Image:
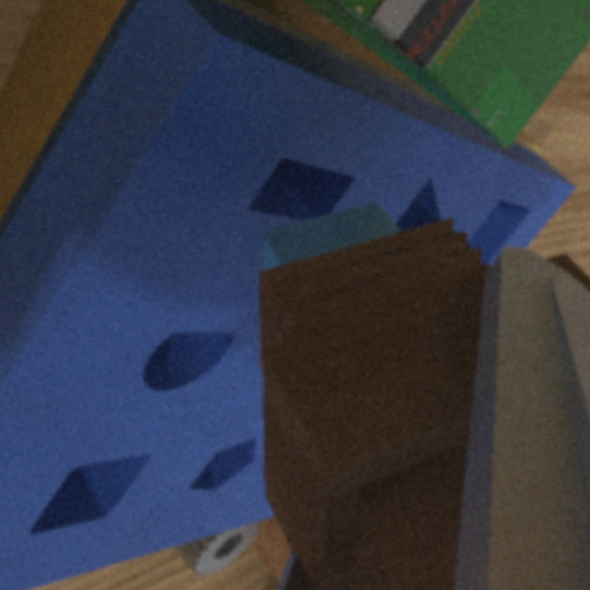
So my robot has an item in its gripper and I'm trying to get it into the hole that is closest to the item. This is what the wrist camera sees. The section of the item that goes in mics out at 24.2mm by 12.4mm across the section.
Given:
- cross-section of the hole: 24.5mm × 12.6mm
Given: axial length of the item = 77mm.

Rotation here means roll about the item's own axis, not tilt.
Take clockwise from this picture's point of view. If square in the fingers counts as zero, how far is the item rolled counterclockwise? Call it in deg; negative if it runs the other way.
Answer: 30
